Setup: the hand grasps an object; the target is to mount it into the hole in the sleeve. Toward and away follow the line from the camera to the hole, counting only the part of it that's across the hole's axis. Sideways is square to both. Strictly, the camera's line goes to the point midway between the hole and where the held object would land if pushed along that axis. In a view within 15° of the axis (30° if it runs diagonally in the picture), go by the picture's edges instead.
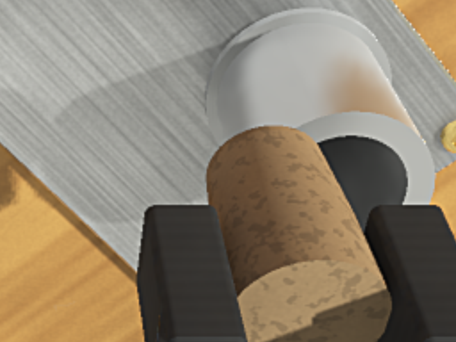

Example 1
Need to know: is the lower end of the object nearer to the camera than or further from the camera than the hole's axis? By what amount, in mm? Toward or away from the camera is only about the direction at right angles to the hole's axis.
Nearer, 14.4 mm
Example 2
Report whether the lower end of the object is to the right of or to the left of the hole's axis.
Left
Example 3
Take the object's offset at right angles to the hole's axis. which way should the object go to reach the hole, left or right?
right
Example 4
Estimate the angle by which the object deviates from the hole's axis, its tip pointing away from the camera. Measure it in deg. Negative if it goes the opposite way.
-6
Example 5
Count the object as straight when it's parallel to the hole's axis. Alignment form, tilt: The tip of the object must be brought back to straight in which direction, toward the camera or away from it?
The tip must be brought back 6° away from the camera.
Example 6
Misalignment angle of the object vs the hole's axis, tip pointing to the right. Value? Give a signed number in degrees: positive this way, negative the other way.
2
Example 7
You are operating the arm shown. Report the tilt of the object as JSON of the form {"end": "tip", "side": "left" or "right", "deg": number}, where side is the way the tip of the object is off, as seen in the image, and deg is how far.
{"end": "tip", "side": "right", "deg": 2}
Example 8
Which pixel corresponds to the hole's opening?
(340, 192)
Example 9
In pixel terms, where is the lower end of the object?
(264, 172)
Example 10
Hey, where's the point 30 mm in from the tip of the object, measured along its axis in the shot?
(305, 310)
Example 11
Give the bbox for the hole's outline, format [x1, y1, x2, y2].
[273, 135, 407, 245]
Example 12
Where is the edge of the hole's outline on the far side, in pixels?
(358, 240)
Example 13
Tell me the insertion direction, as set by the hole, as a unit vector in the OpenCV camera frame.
[0.02, -0.57, 0.82]
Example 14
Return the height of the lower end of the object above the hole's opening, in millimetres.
7.6 mm
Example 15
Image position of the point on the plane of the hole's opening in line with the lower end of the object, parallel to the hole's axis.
(255, 146)
